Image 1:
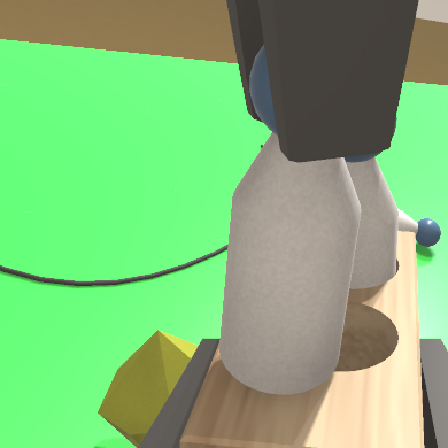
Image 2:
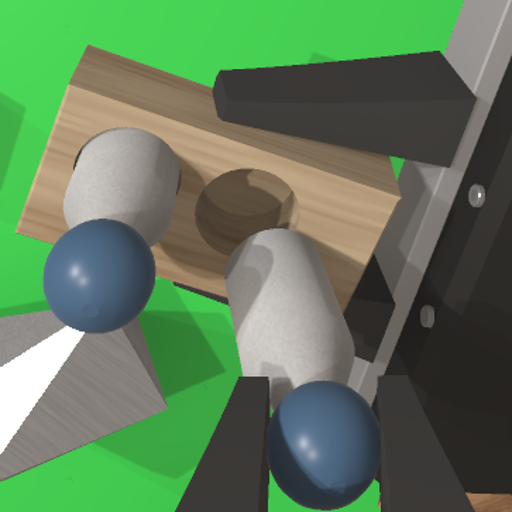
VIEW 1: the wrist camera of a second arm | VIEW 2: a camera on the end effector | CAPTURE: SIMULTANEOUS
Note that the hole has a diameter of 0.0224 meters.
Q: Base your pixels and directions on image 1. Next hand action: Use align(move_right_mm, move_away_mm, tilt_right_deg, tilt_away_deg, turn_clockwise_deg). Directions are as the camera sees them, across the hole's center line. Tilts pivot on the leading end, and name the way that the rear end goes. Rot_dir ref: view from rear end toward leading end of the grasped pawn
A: align(10.9, 8.6, -6, 7, 0)
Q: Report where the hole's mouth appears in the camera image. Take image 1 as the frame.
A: (339, 333)
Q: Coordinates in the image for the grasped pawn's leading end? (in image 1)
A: (279, 349)
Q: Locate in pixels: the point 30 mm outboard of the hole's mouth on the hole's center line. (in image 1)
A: (342, 184)
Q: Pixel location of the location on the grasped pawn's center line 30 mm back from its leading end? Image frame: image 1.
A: (297, 201)
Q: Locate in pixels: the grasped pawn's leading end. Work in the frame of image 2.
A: (272, 271)
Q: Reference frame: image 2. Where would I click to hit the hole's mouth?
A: (247, 214)
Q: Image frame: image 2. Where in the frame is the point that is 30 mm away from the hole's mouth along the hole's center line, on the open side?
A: (245, 305)
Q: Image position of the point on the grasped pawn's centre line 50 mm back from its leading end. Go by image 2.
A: (322, 439)
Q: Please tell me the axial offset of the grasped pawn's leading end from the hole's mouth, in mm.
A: 2.4 mm
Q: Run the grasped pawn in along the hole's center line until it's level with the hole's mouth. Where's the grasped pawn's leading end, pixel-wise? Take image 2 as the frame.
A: (272, 264)
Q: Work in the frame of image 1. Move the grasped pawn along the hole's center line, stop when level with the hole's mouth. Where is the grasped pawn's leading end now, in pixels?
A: (279, 361)
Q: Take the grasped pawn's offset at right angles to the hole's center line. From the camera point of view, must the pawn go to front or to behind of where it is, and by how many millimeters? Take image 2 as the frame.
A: To front, 12.8 mm
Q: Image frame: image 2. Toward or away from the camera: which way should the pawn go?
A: Toward the camera
